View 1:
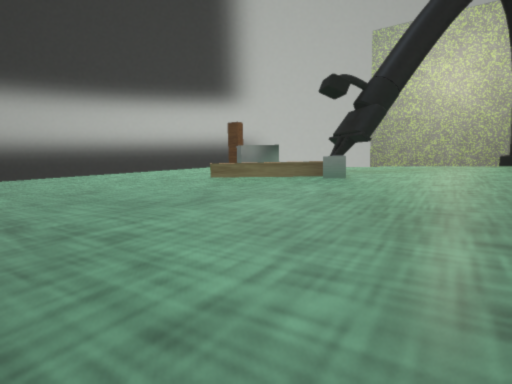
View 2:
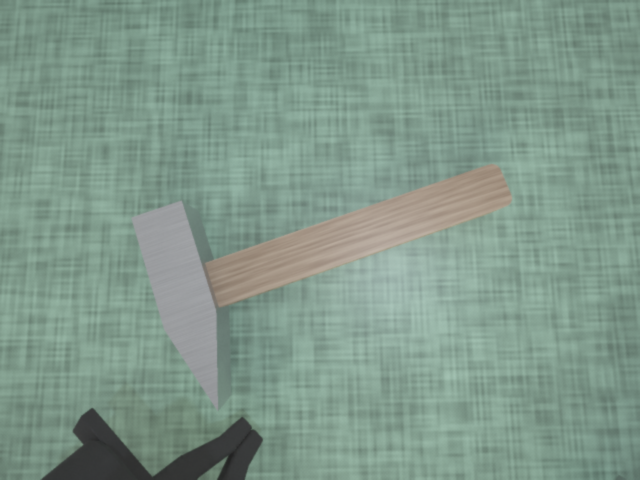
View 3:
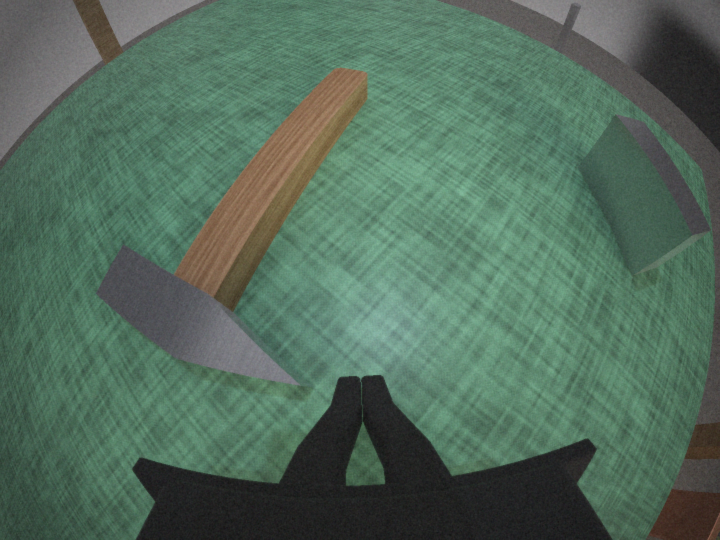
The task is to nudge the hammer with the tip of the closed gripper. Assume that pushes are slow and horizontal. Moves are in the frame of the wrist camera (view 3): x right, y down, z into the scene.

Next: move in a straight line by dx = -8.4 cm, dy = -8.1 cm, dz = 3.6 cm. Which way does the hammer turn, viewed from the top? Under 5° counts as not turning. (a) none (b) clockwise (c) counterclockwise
c

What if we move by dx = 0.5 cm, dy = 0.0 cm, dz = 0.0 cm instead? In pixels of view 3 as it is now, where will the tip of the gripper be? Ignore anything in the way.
(373, 388)

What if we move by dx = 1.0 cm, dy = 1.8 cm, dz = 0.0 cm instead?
(386, 427)
